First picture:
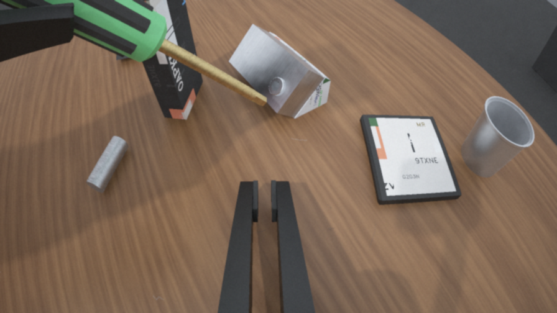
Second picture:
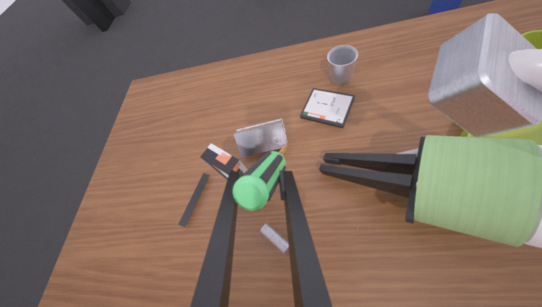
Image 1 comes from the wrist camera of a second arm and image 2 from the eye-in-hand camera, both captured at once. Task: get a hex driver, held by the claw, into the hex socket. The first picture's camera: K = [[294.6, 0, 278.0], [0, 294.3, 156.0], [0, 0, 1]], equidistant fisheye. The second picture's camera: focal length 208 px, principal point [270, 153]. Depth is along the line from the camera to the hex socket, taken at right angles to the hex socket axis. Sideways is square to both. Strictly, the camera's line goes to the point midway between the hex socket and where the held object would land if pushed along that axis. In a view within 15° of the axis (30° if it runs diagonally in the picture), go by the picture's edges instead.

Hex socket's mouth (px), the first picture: [275, 86]
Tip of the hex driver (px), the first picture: [263, 101]
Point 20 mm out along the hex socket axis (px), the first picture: [254, 78]
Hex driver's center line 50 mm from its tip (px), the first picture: [198, 64]
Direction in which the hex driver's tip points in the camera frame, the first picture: [0.58, 0.23, 0.78]
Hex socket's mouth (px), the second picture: [276, 140]
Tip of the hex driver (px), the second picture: [285, 147]
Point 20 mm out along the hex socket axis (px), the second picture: [276, 144]
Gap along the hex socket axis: 0.0139 m
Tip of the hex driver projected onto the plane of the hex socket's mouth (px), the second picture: [285, 144]
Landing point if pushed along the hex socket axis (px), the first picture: [278, 105]
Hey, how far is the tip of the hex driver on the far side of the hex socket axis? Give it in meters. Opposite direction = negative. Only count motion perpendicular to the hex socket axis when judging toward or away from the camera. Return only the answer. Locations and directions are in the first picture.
-0.0067
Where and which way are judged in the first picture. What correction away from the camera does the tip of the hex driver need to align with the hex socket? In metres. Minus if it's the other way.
0.0067
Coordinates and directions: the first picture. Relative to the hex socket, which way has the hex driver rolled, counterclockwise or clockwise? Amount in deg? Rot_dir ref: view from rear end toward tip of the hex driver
Hard to tell from this view: somewhere between 13 degrees clockwise and 20 degrees counterclockwise. A closer look or another angle would help.
